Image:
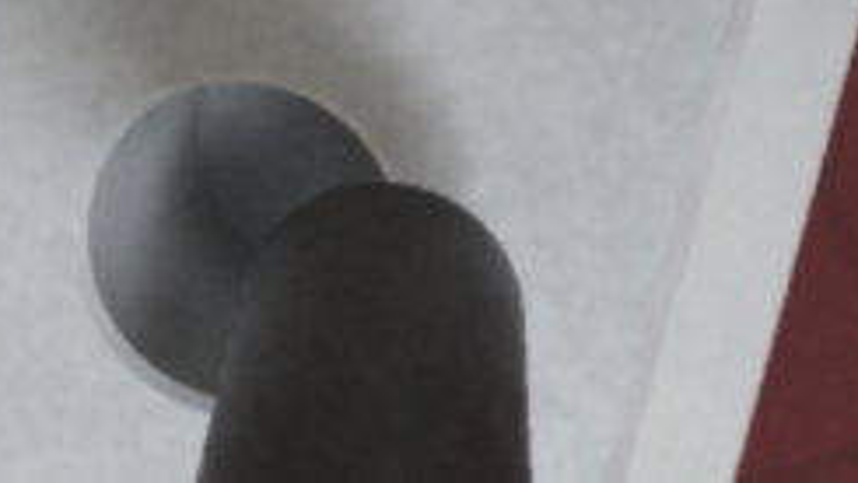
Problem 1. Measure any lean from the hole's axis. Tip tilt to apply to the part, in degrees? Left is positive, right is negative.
-9°

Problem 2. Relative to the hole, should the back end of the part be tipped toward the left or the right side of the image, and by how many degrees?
Toward the left side, 9 degrees

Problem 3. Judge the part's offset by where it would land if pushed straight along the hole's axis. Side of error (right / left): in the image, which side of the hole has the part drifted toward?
Right

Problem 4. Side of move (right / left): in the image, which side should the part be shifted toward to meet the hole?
Left

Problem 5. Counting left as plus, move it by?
7 mm
